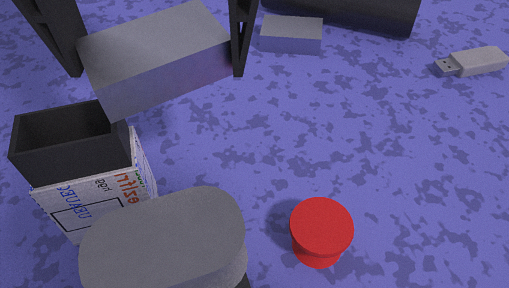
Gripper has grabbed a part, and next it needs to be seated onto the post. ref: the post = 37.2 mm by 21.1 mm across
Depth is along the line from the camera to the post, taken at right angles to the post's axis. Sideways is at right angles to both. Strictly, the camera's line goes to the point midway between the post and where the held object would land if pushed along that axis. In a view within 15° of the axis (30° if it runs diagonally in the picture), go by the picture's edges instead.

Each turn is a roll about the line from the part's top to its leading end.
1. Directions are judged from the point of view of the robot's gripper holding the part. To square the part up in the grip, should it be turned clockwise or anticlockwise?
Clockwise
